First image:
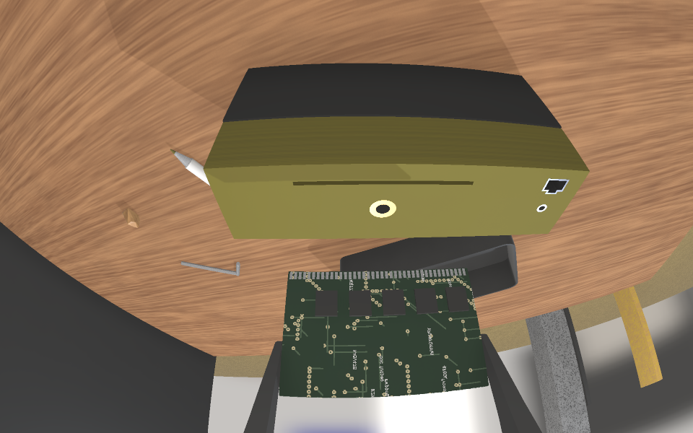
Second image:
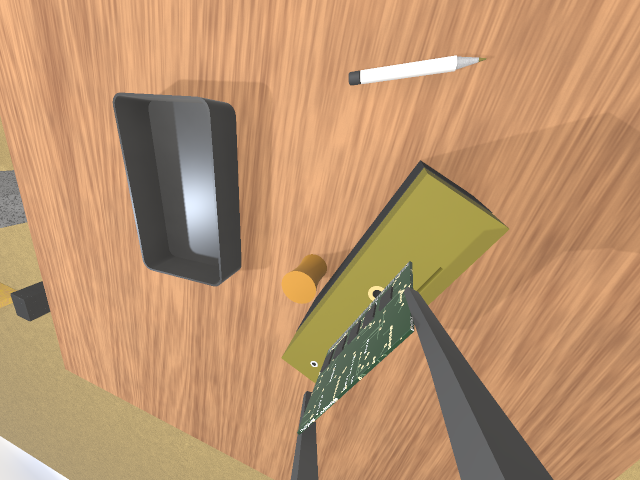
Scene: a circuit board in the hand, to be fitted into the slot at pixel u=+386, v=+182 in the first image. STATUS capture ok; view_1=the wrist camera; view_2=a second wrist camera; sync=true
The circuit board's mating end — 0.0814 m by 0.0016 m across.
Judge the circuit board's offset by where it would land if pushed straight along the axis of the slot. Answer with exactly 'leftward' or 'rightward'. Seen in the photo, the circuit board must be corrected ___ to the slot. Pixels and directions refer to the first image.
rightward
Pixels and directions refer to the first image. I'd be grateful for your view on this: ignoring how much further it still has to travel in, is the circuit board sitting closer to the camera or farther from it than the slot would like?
farther
